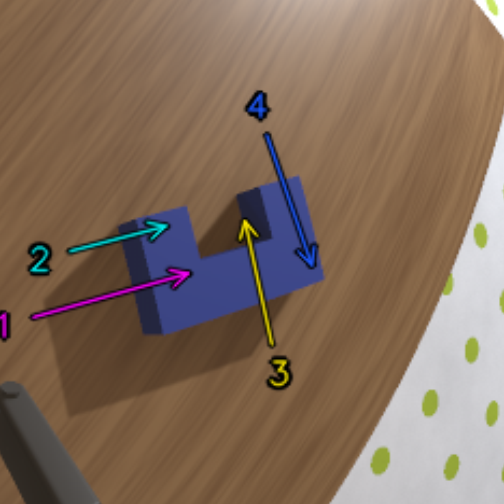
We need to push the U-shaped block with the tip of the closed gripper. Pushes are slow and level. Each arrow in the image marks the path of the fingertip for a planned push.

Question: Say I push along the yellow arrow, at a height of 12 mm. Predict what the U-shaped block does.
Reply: It slides, and turns counterclockwise by about 25° (seen from above).
